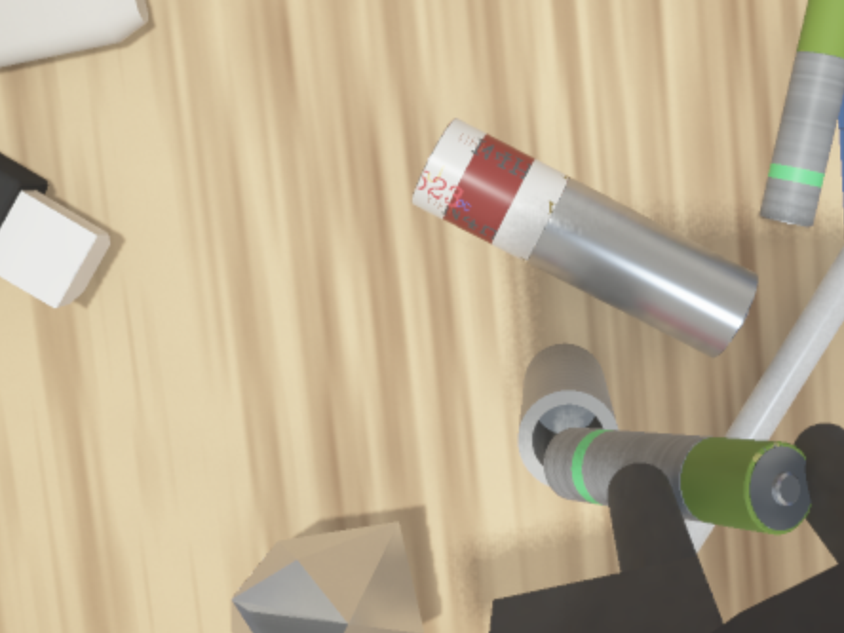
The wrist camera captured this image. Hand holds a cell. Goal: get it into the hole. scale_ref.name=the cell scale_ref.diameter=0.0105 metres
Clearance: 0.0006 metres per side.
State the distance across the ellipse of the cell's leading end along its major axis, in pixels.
70

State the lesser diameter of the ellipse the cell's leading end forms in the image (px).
58

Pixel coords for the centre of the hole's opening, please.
[568, 440]

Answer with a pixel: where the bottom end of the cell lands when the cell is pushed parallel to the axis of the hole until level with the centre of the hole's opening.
[570, 436]

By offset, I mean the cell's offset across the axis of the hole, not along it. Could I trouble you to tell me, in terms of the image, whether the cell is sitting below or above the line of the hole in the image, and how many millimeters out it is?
Above, 1 mm

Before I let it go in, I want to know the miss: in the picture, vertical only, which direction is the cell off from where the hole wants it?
Up

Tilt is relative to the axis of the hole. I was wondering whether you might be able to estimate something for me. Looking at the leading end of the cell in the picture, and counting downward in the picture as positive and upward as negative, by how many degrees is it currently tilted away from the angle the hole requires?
+9°

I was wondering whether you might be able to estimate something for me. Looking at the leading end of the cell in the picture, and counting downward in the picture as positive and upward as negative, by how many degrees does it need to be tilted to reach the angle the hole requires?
-9°

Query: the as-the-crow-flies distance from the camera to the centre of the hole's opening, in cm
18.7 cm

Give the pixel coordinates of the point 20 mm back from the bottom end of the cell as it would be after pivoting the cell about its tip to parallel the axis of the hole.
[576, 503]

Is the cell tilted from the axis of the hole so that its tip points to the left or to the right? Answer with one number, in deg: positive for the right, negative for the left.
-31

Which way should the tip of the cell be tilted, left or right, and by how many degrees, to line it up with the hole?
Right, 31 degrees

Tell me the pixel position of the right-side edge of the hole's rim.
[605, 440]

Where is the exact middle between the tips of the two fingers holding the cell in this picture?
[736, 497]

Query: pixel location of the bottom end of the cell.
[573, 463]

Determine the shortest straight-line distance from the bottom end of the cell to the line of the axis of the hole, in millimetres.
1
